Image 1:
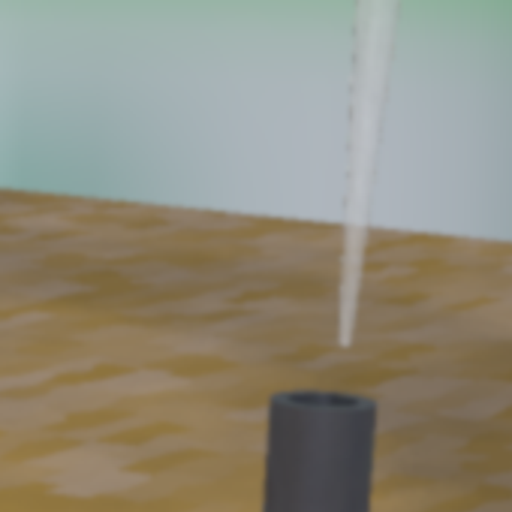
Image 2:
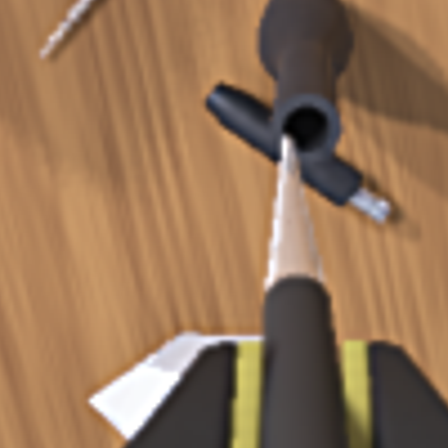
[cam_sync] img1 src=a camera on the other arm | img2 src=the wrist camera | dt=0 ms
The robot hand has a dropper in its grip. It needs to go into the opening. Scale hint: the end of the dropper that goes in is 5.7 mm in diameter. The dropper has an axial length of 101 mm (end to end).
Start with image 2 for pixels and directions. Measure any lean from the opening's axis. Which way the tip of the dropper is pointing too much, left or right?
It points too much to the left.
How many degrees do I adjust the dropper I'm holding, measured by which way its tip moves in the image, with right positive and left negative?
2°
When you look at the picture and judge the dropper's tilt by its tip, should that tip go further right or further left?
The tip should go further right.
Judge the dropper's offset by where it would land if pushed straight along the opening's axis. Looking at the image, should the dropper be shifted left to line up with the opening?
No
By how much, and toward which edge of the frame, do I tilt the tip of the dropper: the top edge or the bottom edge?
3° toward the bottom edge
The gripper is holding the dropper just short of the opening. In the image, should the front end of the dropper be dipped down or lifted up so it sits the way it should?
down
